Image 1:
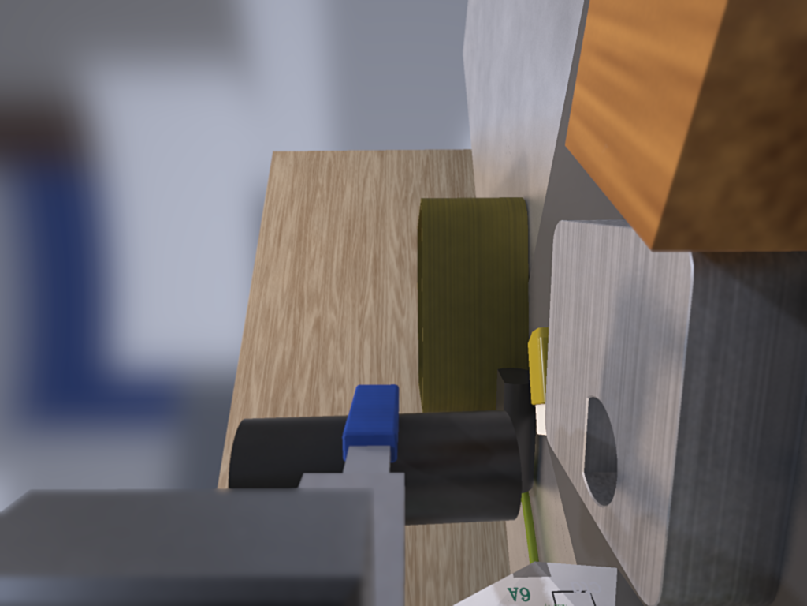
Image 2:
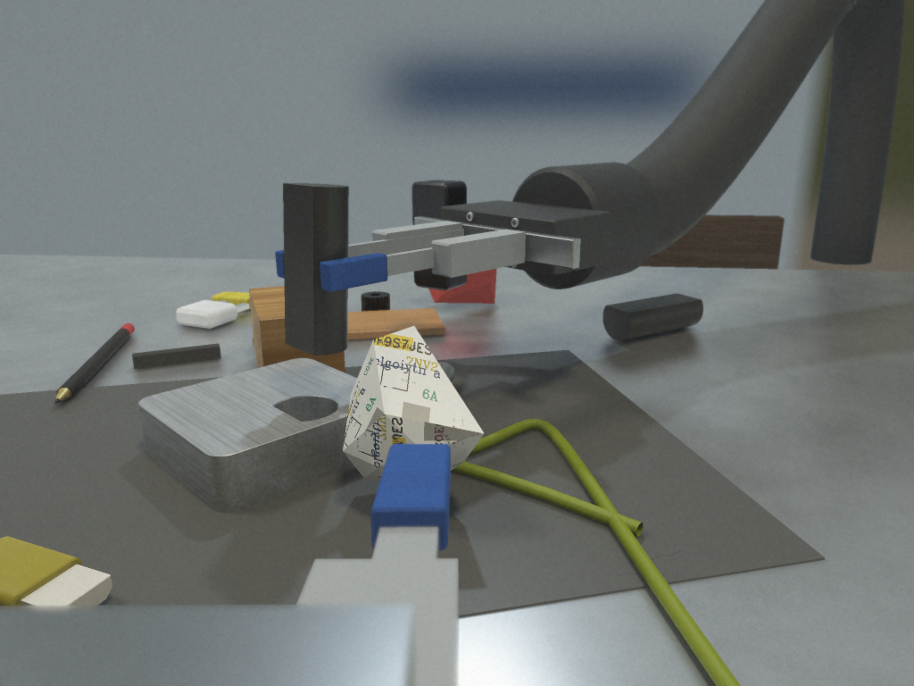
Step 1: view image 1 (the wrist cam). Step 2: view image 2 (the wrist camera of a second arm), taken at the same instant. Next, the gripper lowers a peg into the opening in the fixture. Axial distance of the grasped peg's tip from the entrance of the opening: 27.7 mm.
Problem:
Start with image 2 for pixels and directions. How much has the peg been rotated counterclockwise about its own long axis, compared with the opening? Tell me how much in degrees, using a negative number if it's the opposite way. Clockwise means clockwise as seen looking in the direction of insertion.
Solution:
0
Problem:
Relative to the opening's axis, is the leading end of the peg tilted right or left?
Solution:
Left
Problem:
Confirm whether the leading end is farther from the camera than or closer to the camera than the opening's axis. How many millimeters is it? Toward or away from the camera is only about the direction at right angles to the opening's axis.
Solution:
Farther, 4 mm
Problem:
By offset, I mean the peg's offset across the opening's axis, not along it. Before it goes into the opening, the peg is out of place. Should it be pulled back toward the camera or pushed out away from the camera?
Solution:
Pulled back
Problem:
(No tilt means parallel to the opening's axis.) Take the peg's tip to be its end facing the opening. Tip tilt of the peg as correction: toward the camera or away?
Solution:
As correction, the tip should be tilted 2° away from the camera.
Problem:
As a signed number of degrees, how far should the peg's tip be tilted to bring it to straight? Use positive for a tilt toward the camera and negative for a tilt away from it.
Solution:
-2°
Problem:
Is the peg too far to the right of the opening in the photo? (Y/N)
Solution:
Y
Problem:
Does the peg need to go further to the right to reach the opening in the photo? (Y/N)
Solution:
N
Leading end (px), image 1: [506, 463]
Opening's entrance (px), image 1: [595, 449]
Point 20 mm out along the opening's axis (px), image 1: [527, 450]
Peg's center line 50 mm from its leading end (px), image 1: [326, 470]
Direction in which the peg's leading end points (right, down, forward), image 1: [1.00, -0.02, 0.06]
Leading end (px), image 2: [315, 346]
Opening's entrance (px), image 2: [304, 407]
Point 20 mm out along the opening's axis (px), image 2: [301, 366]
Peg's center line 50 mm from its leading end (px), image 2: [314, 237]
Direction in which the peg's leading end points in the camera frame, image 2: [-0.05, 0.97, 0.25]
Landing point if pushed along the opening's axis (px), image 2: [318, 403]
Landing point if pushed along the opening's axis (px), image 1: [605, 462]
